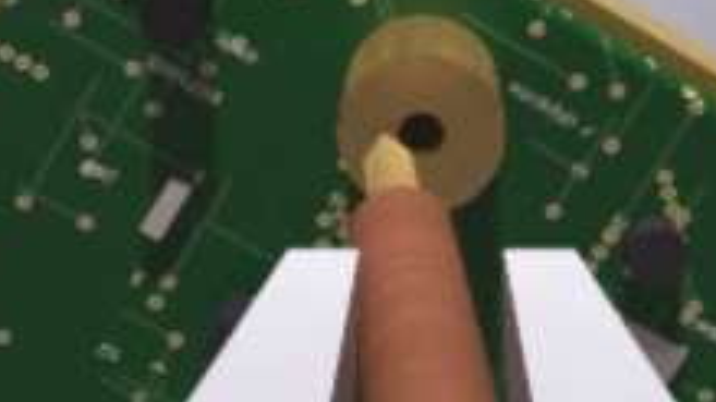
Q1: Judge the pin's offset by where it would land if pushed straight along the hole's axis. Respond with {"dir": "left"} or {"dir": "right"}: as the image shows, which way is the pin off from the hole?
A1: {"dir": "left"}
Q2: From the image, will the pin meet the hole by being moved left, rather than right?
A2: No
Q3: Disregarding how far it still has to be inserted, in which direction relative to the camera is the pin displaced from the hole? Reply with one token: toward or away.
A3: toward
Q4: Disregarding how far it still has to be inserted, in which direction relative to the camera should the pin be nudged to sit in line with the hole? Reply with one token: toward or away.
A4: away
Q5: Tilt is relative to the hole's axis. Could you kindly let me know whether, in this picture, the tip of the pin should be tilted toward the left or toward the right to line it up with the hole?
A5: The tip should be tilted toward the right.
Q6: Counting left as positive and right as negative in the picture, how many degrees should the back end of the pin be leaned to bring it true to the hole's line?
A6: 6°
